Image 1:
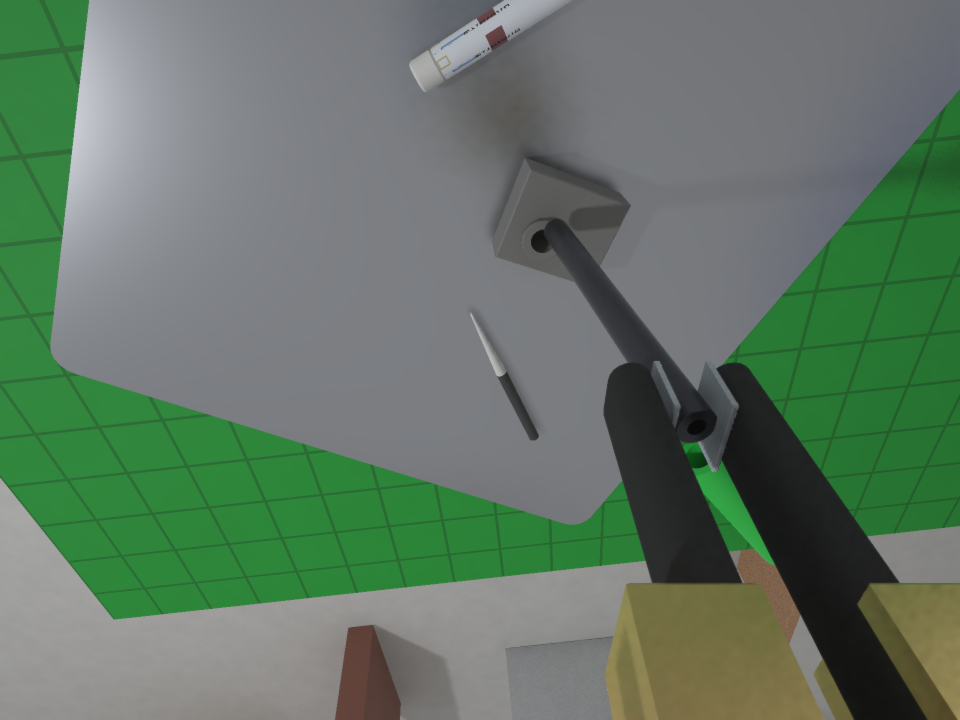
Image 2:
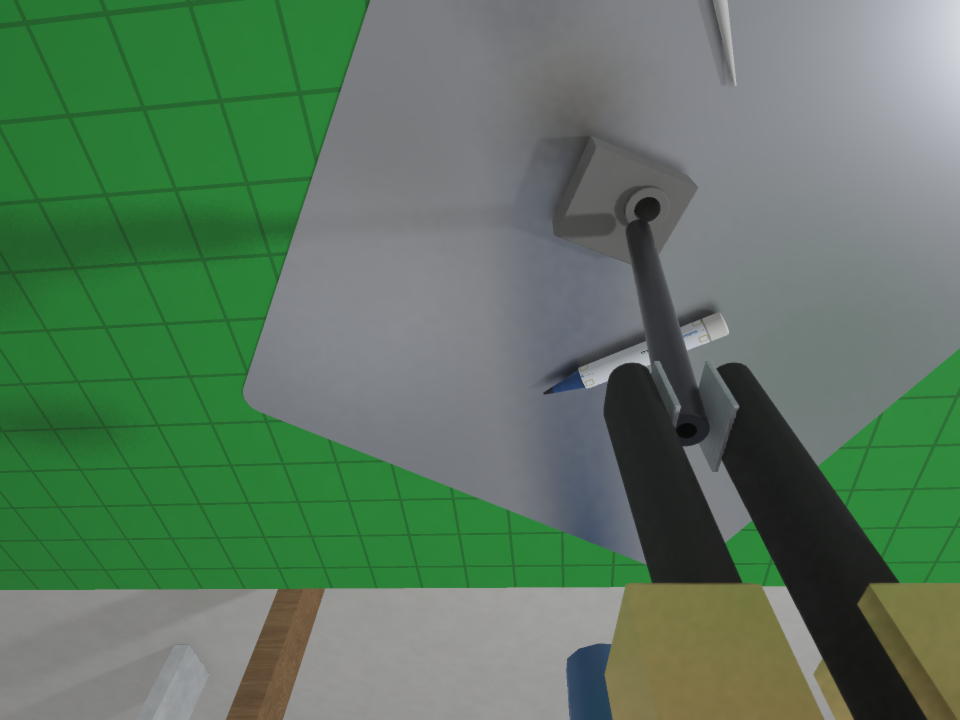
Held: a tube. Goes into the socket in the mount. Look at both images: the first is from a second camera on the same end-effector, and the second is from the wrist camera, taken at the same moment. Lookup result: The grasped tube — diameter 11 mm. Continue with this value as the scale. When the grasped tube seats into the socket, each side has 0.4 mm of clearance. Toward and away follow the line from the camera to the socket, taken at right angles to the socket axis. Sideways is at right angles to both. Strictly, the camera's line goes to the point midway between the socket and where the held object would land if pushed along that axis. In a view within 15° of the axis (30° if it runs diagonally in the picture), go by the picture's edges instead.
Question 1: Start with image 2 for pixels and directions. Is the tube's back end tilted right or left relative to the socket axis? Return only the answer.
left
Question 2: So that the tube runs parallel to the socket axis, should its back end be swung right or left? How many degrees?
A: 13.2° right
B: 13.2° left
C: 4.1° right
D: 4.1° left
C
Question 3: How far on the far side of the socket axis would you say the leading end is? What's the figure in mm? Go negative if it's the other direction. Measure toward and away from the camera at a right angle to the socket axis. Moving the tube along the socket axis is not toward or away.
4
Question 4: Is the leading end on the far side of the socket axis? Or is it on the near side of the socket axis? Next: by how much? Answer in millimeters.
4 mm to the far side
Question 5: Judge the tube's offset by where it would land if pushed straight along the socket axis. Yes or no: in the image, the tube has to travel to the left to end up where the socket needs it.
No
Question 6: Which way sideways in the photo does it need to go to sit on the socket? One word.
right
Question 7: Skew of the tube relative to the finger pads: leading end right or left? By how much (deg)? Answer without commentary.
8.2° right
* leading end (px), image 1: [555, 230]
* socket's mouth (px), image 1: [543, 241]
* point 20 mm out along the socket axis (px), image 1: [550, 258]
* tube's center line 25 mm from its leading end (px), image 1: [571, 252]
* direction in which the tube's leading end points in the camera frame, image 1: [-0.14, -0.55, 0.83]
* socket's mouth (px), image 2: [647, 209]
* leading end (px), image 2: [638, 231]
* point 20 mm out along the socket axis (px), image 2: [656, 225]
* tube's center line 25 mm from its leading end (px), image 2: [643, 252]
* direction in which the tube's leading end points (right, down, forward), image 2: [0.14, -0.55, 0.82]
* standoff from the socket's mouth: 7 mm
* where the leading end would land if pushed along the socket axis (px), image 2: [635, 225]
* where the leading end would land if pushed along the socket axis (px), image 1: [553, 225]
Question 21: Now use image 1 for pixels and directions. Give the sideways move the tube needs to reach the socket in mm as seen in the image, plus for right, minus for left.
-7 mm
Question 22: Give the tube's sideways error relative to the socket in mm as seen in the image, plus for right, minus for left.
+7 mm
